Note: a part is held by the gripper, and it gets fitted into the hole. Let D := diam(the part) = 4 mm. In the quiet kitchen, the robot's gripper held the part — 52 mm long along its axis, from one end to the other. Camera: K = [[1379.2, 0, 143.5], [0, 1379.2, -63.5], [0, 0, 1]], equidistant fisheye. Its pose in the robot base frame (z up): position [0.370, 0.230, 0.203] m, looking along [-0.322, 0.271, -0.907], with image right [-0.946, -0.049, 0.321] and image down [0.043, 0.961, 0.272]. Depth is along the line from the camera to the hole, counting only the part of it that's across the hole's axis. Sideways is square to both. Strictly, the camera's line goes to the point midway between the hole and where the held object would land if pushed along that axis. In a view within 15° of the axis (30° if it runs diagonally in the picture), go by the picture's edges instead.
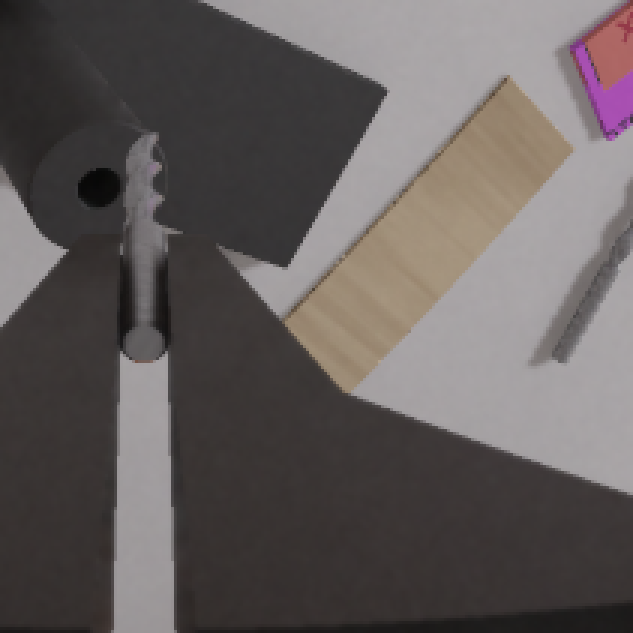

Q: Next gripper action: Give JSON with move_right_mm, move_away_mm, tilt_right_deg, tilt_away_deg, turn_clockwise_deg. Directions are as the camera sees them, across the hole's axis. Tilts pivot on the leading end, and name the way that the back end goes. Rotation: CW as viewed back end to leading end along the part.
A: {"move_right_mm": -7.3, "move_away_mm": 4.5, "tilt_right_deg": 12, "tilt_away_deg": 16, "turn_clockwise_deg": 0}
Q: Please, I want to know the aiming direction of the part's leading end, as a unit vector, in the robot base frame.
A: [-0.32, 0.11, -0.94]
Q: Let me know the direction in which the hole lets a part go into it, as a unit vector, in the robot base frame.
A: [0.00, 0.00, -1.00]
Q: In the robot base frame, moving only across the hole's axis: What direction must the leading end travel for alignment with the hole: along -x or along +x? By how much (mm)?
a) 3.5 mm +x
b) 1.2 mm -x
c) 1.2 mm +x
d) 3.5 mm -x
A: a
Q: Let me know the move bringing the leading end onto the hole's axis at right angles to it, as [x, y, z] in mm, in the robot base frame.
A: [3.5, 7.8, 0.0]
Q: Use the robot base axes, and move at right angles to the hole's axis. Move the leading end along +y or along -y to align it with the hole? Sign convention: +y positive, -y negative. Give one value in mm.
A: 7.8
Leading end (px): (144, 145)
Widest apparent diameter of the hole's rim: 45 px
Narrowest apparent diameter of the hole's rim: 38 px
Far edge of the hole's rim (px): (110, 204)
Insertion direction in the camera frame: [-0.32, -0.27, 0.91]
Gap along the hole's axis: 5.4 mm
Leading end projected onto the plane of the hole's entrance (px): (129, 127)
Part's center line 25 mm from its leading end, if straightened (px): (224, 245)
